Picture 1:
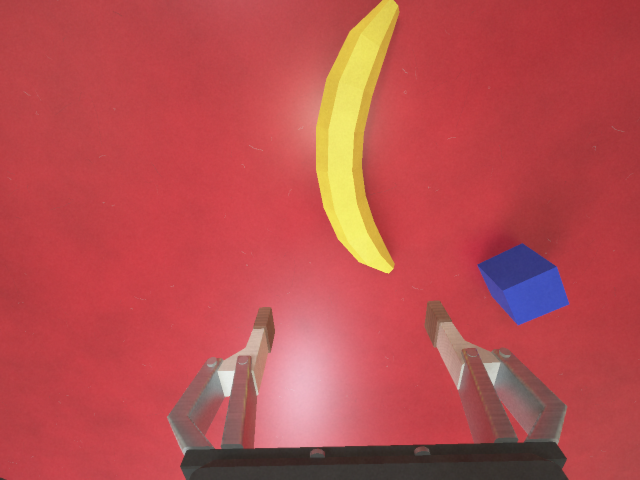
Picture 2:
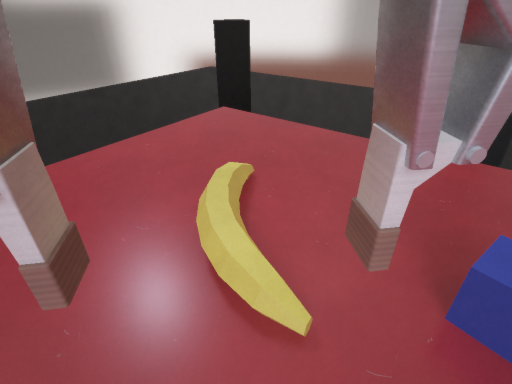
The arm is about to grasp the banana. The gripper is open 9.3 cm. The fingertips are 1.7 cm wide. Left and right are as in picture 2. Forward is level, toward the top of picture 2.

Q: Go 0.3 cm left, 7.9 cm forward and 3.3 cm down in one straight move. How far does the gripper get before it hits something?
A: All the way
